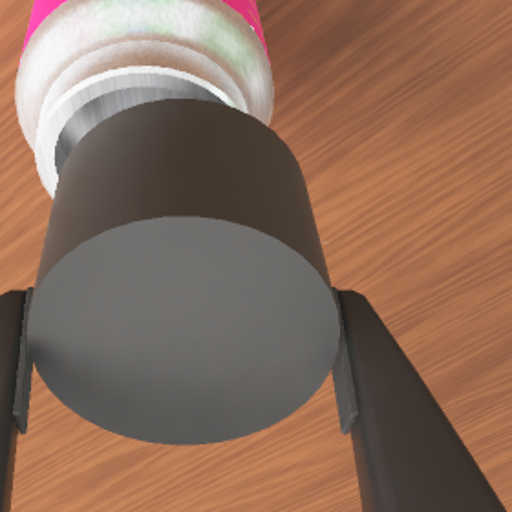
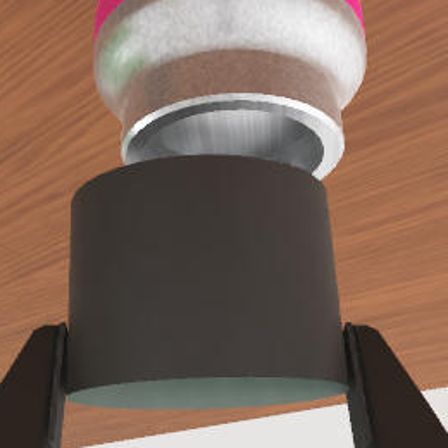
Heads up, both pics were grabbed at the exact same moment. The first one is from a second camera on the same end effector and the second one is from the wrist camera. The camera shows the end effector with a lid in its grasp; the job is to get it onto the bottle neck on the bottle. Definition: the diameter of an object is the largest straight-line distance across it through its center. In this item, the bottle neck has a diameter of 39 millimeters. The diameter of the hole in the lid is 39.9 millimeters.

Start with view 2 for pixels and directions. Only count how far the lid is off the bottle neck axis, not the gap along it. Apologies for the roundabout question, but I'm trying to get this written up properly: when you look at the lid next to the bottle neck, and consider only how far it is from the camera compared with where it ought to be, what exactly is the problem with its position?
It's too close to the camera

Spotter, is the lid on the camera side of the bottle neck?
Yes

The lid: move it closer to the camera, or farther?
Farther

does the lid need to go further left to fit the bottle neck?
no

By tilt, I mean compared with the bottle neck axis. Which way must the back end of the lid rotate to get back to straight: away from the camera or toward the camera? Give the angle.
Toward the camera, 6°
